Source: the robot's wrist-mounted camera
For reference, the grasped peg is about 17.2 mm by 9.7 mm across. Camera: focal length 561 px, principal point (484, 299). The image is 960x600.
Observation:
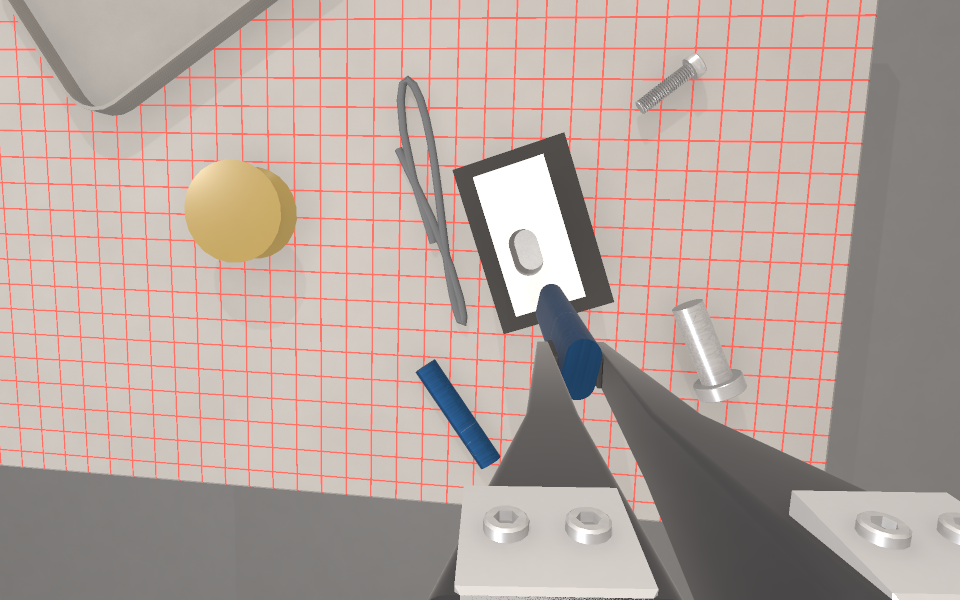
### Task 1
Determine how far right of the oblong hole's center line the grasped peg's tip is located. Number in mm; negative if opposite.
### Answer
+10

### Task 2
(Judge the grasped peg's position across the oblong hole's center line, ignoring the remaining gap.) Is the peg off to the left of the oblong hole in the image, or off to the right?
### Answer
It's off to the right.

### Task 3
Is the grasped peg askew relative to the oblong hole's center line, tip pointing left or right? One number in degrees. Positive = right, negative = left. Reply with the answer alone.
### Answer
-5

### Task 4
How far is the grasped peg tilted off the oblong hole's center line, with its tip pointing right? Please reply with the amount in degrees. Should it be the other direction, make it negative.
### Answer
-5

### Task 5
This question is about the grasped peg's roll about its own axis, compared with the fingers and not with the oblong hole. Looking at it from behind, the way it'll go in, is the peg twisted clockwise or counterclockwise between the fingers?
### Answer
clockwise

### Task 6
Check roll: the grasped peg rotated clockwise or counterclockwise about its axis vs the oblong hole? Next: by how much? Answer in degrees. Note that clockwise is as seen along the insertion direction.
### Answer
Clockwise, 29°

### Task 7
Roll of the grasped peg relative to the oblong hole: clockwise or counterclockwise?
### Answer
Clockwise

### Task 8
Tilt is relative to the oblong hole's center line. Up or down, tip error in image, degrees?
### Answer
Up 5°

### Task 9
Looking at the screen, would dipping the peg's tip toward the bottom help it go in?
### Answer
Yes

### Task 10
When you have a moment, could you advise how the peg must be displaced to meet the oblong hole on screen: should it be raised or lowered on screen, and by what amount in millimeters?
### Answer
Raised, 21 mm

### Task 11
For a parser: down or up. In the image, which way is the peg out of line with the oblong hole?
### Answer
down
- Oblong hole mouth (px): (525, 252)
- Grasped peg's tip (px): (549, 304)
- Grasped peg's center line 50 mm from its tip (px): (564, 335)
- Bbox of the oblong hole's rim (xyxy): [508, 229, 543, 275]
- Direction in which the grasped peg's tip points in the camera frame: [0.02, -0.20, 0.98]
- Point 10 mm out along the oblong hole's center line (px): (524, 253)
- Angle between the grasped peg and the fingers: 0°
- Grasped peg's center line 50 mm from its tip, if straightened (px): (549, 323)
